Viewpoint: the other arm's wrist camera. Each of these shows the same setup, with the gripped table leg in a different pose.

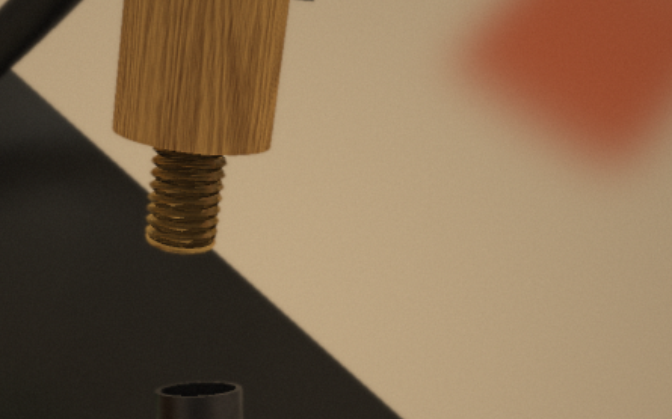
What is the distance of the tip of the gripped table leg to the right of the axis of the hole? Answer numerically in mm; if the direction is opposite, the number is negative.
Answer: -2

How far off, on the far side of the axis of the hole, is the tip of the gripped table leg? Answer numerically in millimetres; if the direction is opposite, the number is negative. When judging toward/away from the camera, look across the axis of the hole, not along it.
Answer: 2
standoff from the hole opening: 32 mm

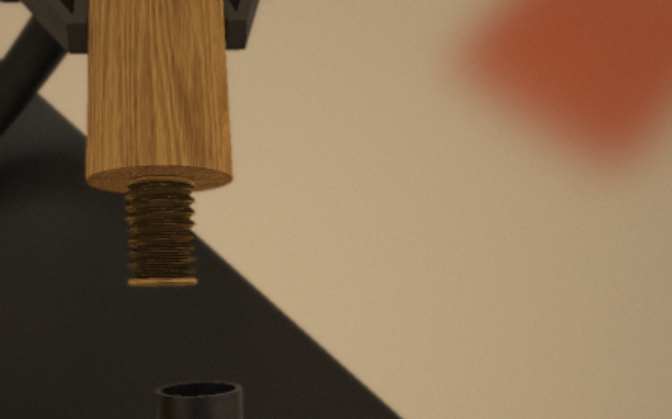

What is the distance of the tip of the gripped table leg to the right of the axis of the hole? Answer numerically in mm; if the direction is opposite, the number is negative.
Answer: -7

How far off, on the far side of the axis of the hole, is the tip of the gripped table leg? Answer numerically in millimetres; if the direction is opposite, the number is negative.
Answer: 2
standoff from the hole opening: 23 mm

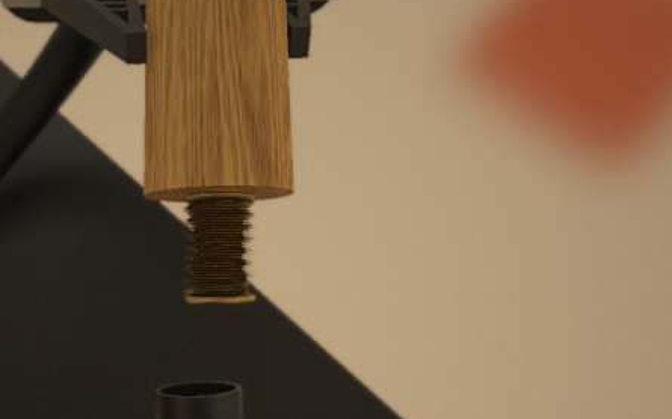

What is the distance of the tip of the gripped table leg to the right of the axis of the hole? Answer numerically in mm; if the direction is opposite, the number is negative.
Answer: 6

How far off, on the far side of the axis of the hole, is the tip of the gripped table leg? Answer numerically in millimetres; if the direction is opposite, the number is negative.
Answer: 1
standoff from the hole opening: 19 mm
